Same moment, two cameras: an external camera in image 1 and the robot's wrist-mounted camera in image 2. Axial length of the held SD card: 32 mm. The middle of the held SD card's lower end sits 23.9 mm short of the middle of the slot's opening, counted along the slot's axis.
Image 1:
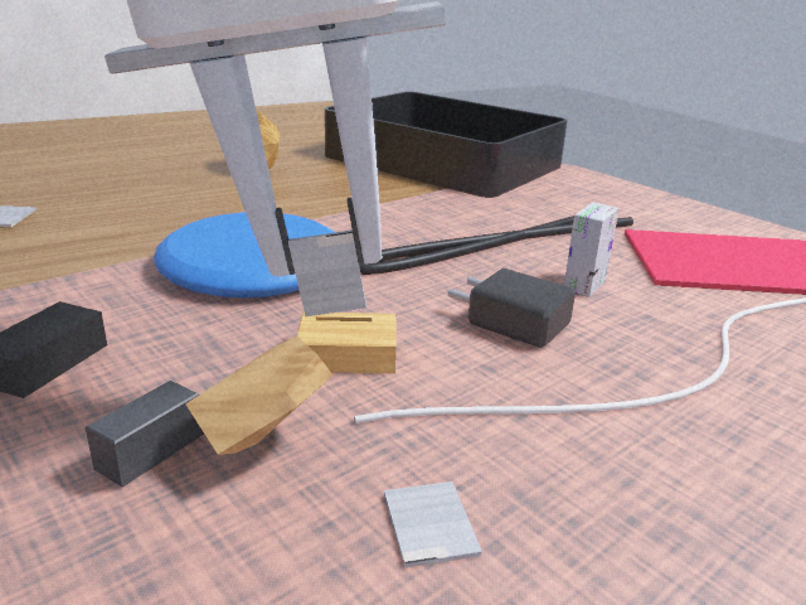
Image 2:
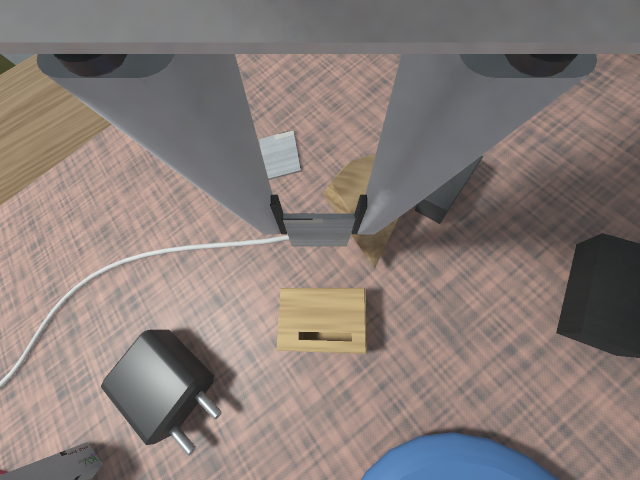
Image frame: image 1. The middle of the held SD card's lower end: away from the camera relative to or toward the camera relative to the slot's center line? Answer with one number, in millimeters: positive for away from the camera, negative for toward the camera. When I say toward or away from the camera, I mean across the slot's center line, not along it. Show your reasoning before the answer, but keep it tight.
Leading end at (336,311), slot at (344,319)
Gap along the axis ≈ 23.9 mm
Pushed straight in, it lands at (336,364)
Its miss has a component of 44.6 px toward the camera
Scale that way ≈ 1.16 px/mm
Offset = 44.6 / 1.16 = 38.4 mm
=> -38.4
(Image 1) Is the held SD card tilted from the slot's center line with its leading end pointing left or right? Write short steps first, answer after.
Leading end at (336,311)
30 mm back along its center line: (321,240)
If it were straight, that would be at (335,239)
The difference has a component of 14.2 px left
At about 2.73 px/mm, that's 14.2 / 2.73 = 5.2 mm
Its tail end leans asin(5.2 / 30) = 10° that way, so its leading end points right
=> Right
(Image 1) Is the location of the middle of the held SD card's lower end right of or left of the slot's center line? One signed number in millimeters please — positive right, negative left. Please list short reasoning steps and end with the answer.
Leading end at (336,311), slot at (344,319)
Gap along the axis ≈ 23.9 mm
Pushed straight in, it lands at (336,364)
Its miss has a component of 7.6 px left
Scale that way ≈ 2.34 px/mm
Offset = 7.6 / 2.34 = 3.2 mm
=> -3.2
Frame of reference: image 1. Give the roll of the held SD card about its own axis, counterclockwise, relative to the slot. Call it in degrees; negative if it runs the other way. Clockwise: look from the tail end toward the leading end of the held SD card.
+1
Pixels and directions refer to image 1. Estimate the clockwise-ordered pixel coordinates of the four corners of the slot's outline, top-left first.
(316,316), (372,317), (372,321), (315,320)
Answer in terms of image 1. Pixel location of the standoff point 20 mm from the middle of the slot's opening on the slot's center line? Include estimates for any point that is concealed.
(343,279)
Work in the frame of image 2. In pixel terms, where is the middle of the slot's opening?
(324,336)
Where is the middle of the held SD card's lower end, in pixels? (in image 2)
(319,244)
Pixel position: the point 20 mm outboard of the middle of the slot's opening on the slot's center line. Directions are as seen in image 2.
(316,337)
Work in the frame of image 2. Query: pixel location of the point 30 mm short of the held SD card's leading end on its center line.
(319,218)
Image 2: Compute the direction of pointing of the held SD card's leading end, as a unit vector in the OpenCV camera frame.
[0.00, 0.31, 0.95]
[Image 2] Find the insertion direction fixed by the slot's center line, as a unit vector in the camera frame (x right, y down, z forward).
[0.17, 0.30, 0.94]
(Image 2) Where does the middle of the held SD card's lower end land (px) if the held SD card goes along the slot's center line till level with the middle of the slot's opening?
(327,257)
